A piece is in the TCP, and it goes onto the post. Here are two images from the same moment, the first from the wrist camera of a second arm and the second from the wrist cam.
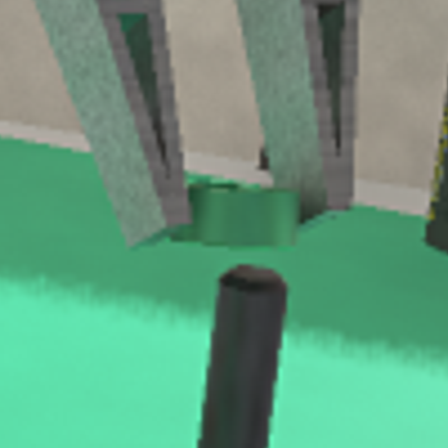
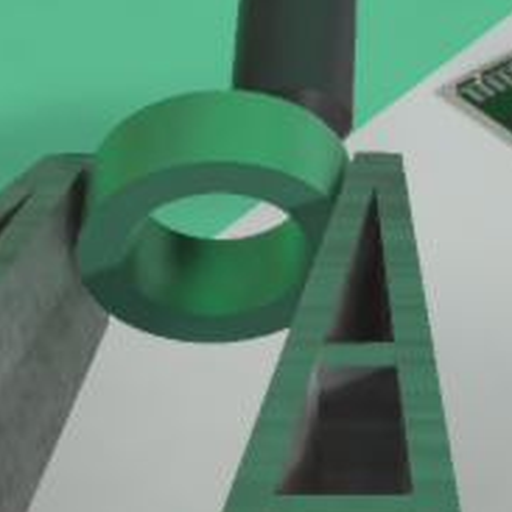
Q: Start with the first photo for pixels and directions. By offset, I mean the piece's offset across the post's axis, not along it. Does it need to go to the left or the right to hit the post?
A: right
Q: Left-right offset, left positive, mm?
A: 5 mm
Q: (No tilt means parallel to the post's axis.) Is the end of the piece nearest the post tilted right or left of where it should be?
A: right
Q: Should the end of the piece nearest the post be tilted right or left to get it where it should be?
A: left
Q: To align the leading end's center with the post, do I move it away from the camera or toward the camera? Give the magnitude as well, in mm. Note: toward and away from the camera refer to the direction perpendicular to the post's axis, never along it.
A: Away, 1 mm
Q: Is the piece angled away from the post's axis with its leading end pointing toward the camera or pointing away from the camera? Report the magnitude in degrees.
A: Toward, 11 degrees
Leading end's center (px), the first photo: (223, 241)
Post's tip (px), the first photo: (254, 272)
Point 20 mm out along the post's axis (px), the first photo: (272, 135)
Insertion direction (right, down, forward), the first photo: [-0.09, 0.95, 0.30]
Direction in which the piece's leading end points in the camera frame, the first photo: [-0.07, 0.99, 0.10]
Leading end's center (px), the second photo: (222, 180)
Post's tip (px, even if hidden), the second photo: (289, 138)
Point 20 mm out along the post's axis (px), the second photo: (274, 369)
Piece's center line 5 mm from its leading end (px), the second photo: (219, 228)
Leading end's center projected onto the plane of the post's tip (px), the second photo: (227, 134)
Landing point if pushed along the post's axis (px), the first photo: (220, 270)
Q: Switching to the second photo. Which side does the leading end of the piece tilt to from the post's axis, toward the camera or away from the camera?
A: Away
